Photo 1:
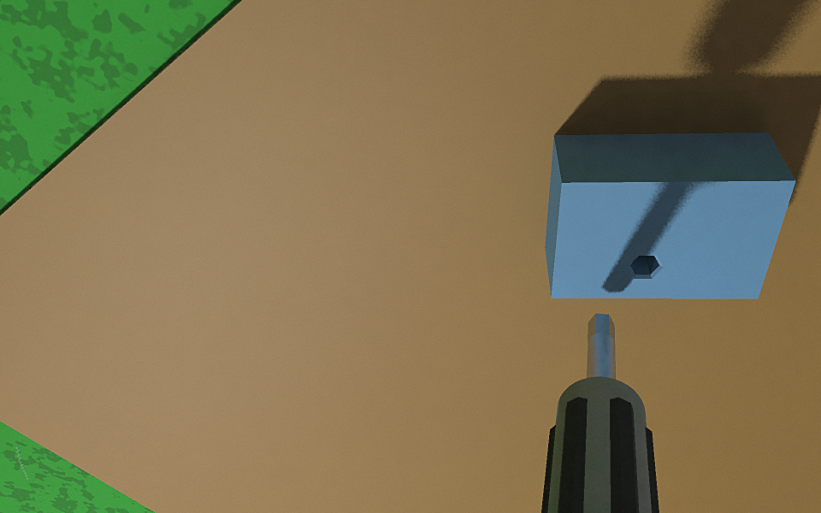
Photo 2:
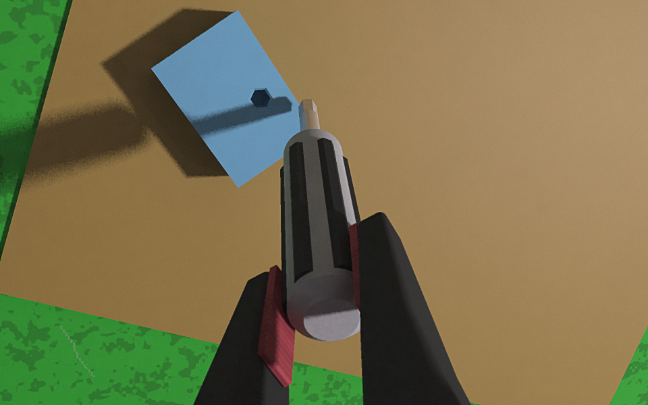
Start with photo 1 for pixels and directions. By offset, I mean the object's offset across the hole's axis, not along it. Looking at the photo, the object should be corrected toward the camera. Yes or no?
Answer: Yes
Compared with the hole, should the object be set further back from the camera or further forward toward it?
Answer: Further forward
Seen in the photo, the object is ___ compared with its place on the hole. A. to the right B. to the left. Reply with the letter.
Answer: B
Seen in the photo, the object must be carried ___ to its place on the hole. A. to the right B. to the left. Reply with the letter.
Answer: A
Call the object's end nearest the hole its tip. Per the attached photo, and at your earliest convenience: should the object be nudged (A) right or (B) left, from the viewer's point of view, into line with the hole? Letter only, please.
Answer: A
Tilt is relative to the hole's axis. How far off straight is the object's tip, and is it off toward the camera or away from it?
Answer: 17°, away from the camera
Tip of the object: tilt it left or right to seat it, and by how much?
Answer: Left by 4°
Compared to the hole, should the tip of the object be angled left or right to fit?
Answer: Left.
